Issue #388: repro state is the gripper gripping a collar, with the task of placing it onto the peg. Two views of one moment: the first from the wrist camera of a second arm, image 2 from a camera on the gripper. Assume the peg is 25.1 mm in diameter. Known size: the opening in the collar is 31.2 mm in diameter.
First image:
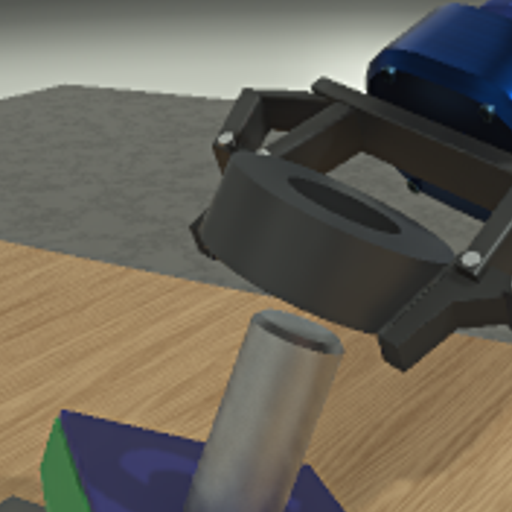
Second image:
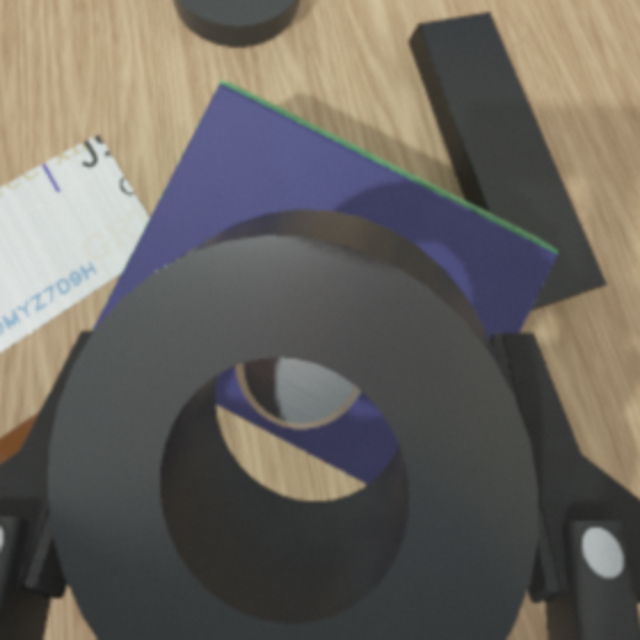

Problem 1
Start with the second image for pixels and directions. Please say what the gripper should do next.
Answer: Tilt the collar's rear end 5.2 degrees right, pivoting on its leading end. Move the collar 2.5 mm left. Then slide it straight on.
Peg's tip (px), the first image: [301, 326]
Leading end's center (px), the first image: [310, 278]
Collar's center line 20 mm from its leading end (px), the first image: [343, 206]
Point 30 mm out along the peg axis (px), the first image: [343, 215]
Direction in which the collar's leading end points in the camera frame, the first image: [-0.43, 0.89, 0.16]
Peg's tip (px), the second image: [300, 364]
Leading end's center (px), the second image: [309, 399]
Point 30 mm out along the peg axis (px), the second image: [278, 477]
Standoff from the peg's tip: 11.9 mm
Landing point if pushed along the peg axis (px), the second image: [314, 364]
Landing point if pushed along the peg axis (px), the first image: [294, 322]
